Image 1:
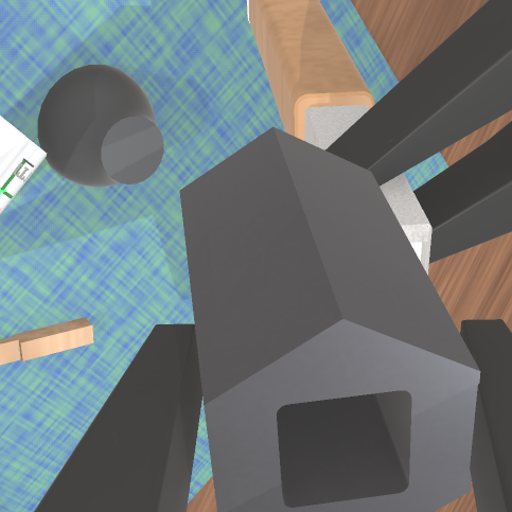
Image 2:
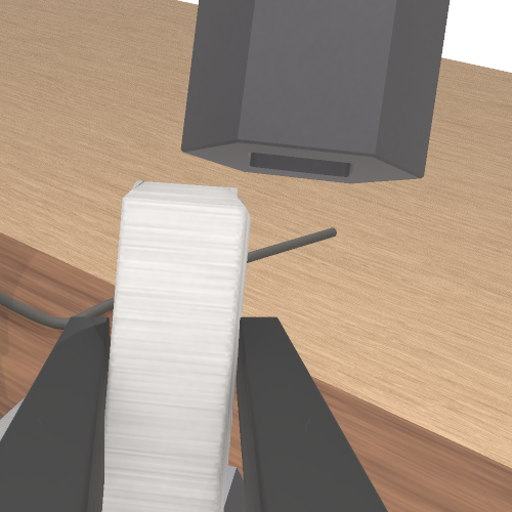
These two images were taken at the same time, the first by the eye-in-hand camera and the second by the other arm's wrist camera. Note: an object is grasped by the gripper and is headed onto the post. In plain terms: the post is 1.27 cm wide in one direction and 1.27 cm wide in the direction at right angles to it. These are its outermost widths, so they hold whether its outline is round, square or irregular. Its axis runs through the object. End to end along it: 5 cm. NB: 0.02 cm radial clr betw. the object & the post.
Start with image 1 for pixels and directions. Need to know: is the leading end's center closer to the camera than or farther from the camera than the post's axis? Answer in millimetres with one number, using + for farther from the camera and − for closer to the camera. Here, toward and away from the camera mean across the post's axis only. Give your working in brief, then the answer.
Image 1: leading end at (279, 230), post at (392, 268)
Image 2: leading end at (300, 165), post at (191, 189)
Let g be the gap along the axis, d the offset away from image 1's camera, and s the offset to the right in image 1
s ≈ -14.0 mm
In image 1 it looks -11.4 mm out along the axis: 0.54 g + 0.84 d + 0.07 s = -11.4
In image 2 it looks 4.2 mm out along the axis: 0.99 g + 0.02 d + 0.11 s = 4.2
Solving: g = 6.1 mm, d = -16.3 mm
Answer: -16.3

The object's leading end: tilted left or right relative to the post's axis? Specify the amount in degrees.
left, 1°

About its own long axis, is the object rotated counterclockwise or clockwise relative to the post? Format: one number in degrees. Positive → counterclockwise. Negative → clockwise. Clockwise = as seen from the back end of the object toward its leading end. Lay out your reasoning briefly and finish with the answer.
Across its leading end, its midline runs from (185, 240) to (370, 221)
Matched to the post, that would run from (185, 237) to (370, 223)
So it's rolled about 2° counterclockwise
Answer: 2

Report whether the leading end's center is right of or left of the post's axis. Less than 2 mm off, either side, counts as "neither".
left

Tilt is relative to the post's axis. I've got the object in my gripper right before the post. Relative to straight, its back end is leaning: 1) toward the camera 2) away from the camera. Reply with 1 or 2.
1
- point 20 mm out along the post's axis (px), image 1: (423, 340)
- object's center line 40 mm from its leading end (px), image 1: (328, 393)
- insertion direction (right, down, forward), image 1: [-0.14, -0.60, 0.79]
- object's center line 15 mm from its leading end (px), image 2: (317, 42)
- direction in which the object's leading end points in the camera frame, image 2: [-0.12, 0.99, 0.10]
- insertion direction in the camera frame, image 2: [-0.09, 0.99, 0.08]
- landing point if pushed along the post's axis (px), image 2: (295, 214)
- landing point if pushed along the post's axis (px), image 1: (274, 211)

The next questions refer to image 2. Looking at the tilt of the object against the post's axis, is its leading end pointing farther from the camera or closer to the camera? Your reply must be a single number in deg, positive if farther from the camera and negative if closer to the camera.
1

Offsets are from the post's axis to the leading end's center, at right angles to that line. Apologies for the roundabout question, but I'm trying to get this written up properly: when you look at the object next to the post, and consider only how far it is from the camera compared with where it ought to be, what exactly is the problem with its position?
It's too far from the camera
